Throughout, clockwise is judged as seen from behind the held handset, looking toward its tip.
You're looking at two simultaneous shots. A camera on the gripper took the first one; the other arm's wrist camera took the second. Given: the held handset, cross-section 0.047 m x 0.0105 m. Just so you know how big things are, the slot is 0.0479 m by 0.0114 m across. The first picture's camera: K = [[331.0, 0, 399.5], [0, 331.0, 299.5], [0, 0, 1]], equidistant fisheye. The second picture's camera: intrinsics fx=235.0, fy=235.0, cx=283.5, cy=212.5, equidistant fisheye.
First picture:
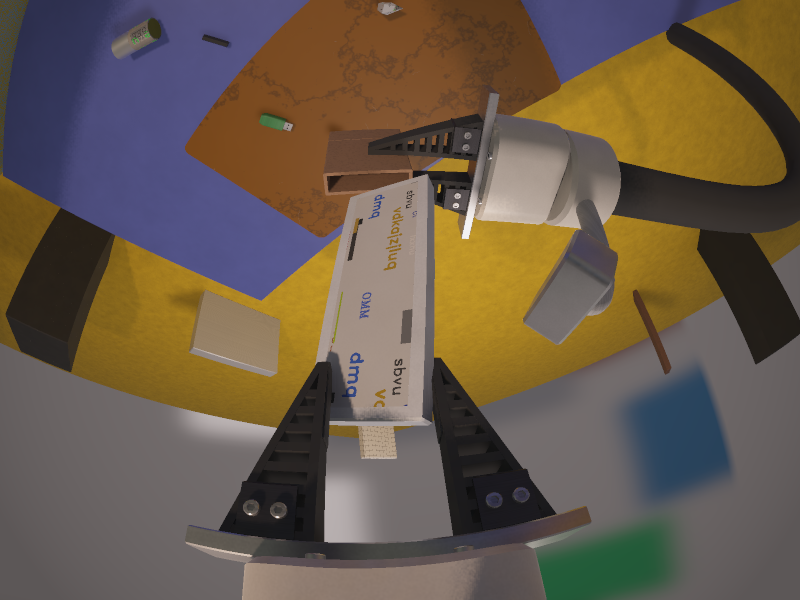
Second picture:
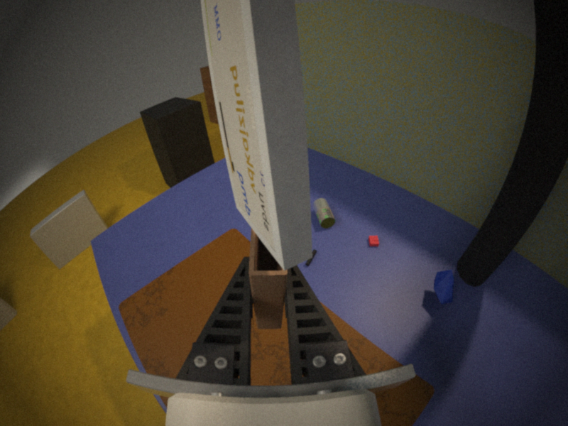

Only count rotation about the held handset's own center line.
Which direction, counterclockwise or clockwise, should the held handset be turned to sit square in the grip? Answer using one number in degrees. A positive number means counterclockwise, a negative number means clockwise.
-26
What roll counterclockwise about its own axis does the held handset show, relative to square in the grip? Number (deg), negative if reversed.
26
